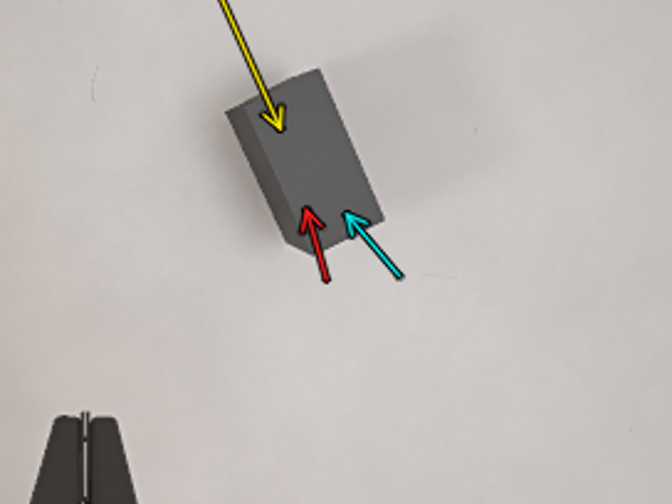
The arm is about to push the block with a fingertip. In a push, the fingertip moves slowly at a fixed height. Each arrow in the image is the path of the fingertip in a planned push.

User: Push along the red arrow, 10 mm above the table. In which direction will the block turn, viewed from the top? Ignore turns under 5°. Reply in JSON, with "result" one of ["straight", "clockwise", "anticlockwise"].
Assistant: {"result": "straight"}
